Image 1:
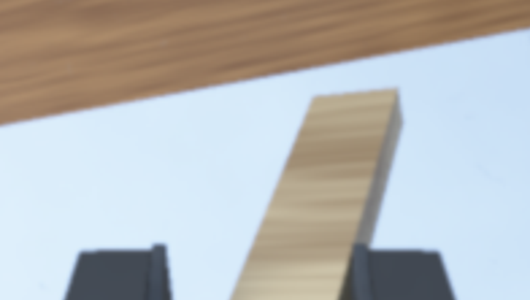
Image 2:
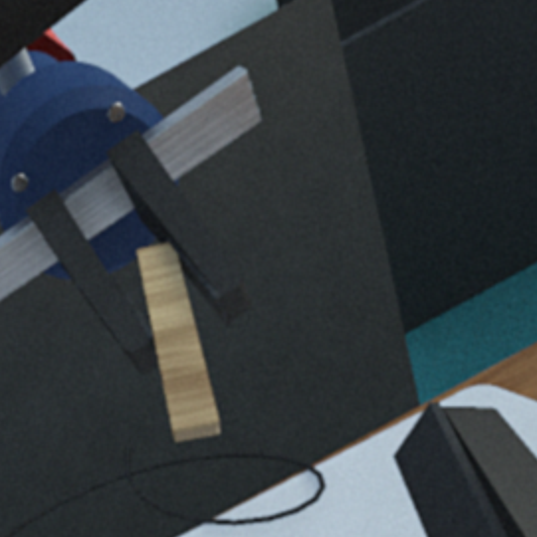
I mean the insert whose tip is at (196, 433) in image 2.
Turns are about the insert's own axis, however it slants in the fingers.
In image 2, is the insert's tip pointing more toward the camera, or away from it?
Toward
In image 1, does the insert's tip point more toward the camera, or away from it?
Away
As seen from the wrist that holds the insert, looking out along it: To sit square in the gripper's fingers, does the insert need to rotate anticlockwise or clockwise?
Clockwise
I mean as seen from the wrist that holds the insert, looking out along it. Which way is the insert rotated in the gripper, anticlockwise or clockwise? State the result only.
Anticlockwise
